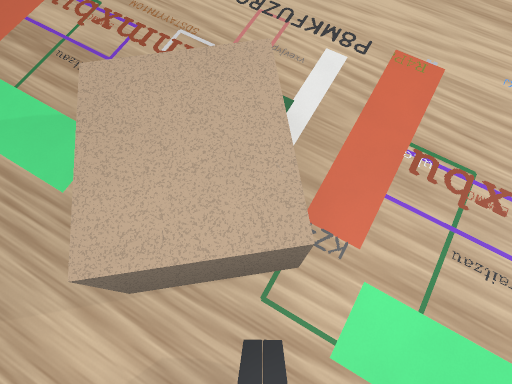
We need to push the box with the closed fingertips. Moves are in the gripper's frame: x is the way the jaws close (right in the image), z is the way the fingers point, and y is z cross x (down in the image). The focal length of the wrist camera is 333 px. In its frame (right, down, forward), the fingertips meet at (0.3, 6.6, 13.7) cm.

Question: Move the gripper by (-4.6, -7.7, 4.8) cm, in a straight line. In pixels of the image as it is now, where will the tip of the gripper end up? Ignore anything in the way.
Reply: (160, 135)

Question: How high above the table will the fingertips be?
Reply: 3.5 cm

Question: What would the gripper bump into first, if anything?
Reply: The box
